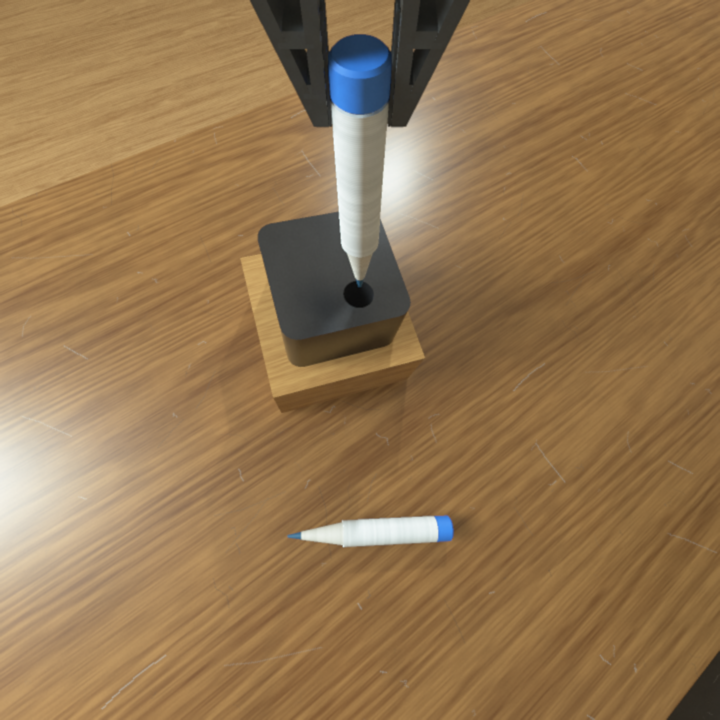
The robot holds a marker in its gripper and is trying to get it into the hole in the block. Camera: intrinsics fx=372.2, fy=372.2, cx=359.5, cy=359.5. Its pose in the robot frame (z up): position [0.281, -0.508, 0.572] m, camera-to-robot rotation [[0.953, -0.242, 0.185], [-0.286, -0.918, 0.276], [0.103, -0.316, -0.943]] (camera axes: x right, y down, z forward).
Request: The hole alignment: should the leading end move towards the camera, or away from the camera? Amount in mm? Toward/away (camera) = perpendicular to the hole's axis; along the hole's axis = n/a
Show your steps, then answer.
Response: Leading end at (360, 285), hole at (358, 294)
Gap along the axis ≈ 7.6 mm
Pushed straight in, it lands at (358, 292)
Its miss has a component of 1.4 px away from the camera
Scale that way ≈ 1.66 px/mm
Offset = 1.4 / 1.66 = 0.8 mm
Answer: towards, 0.8 mm
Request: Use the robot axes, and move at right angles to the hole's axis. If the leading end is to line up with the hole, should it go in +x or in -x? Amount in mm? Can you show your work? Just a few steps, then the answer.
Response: Move right ≈ 0.2 mm, along [0.89, -0.45, 0.00]
Move away from the camera ≈ -0.8 mm, along [0.45, 0.89, 0.00]
x: 0.2 × 0.89 + -0.8 × 0.45 = -0.2 mm
Answer: -x, 0.2 mm
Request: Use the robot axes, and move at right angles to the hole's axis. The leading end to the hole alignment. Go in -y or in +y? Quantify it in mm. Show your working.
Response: Move right ≈ 0.2 mm, along [0.89, -0.45, 0.00]
Move away from the camera ≈ -0.8 mm, along [0.45, 0.89, 0.00]
y: 0.2 × -0.45 + -0.8 × 0.89 = -0.8 mm
Answer: -y, 0.8 mm
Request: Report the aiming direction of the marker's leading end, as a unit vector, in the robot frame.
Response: [0.09, -0.05, -0.99]
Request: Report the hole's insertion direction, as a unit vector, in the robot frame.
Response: [0.00, 0.00, -1.00]
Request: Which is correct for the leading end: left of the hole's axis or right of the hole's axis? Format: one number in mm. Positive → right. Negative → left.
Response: -0.2
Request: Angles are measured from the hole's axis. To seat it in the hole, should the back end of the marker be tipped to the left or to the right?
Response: right
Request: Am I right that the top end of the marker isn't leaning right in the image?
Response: Yes
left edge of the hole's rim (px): (343, 290)
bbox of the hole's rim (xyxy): [343, 280, 373, 308]
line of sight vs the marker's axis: 31°
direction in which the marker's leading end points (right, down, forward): [0.00, 0.34, 0.94]
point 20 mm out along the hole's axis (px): (362, 274)
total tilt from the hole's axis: 6°
